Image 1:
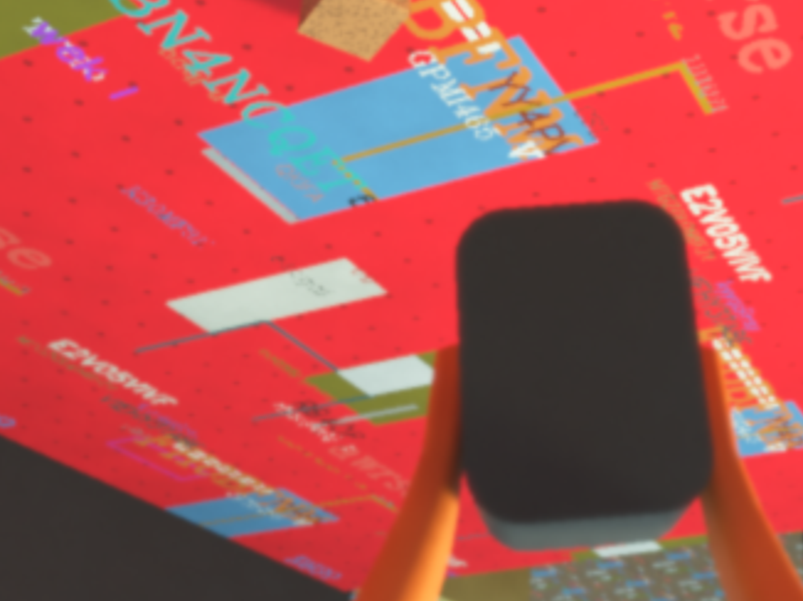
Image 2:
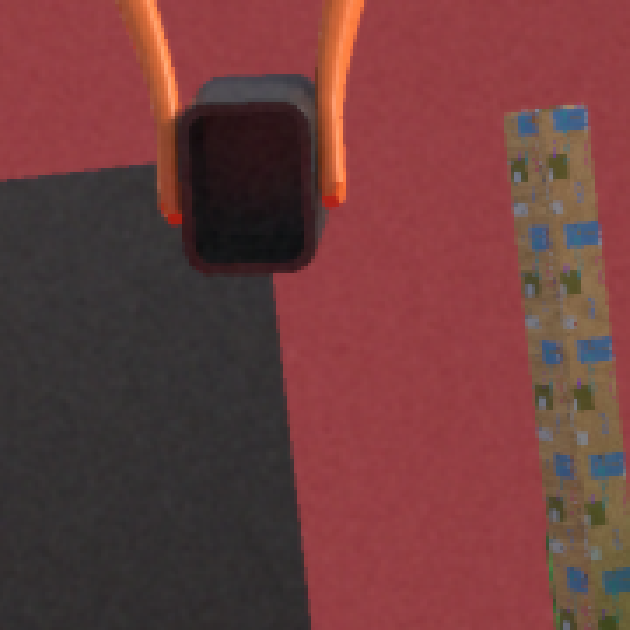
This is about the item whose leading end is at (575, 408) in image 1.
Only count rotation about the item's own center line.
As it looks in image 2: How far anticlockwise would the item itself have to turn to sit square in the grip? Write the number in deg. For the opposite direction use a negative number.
+5
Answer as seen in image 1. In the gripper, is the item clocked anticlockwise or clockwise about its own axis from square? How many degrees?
anticlockwise, 5 deg
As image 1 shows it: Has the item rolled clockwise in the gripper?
no
